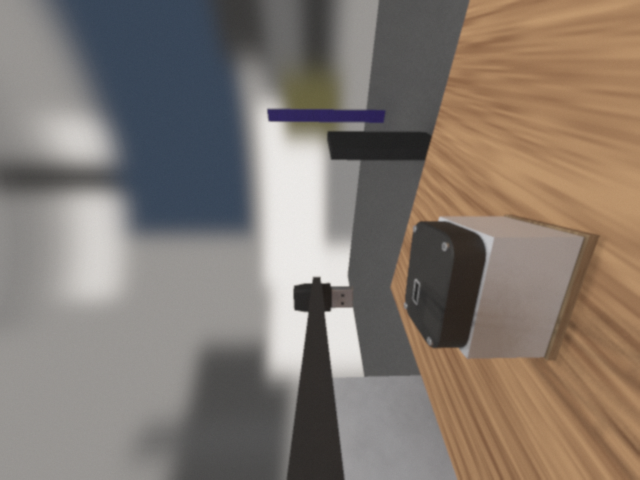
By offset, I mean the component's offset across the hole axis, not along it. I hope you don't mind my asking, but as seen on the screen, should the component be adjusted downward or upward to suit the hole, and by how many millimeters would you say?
Upward, 2 mm

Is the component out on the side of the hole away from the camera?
No
